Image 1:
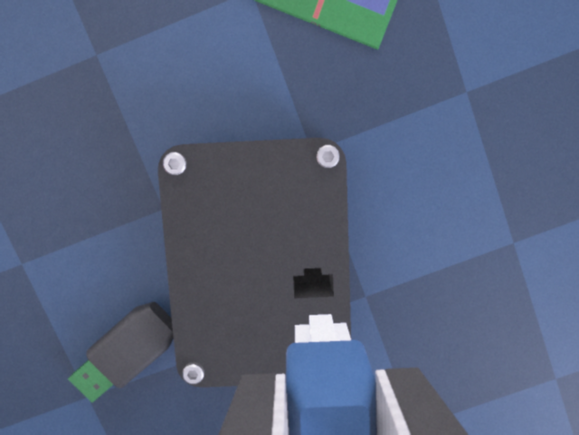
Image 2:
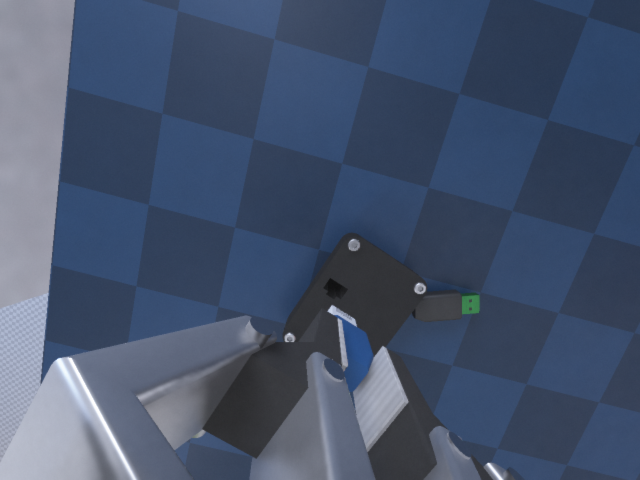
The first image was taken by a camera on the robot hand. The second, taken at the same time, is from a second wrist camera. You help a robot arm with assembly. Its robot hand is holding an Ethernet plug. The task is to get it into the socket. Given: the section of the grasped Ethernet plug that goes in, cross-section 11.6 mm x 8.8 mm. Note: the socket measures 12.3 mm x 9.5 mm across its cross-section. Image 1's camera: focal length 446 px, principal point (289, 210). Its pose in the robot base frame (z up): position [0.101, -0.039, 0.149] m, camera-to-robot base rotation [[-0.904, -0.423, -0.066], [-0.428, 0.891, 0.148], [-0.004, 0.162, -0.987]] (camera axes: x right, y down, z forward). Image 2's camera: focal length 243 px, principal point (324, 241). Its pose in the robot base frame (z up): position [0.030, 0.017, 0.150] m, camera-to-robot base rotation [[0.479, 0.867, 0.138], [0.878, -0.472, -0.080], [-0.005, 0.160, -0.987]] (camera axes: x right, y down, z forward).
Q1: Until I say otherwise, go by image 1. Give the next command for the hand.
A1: It's lined up and straight, so push it straight in.

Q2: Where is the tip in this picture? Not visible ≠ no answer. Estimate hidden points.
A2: (320, 337)

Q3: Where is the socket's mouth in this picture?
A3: (313, 286)

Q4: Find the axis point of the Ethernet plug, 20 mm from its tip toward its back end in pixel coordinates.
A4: (328, 385)

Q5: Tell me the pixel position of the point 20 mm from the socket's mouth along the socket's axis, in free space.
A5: (317, 311)

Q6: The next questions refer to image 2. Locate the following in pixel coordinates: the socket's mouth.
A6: (335, 288)

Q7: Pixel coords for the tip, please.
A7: (339, 317)

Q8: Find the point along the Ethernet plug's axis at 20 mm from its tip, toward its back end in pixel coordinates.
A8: (342, 345)

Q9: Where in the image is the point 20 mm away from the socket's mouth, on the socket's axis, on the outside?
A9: (337, 303)

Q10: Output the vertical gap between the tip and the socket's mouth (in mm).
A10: 35.4 mm

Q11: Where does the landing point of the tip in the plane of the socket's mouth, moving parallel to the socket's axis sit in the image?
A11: (335, 288)

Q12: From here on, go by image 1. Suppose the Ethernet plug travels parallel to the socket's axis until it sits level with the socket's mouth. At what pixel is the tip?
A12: (313, 286)
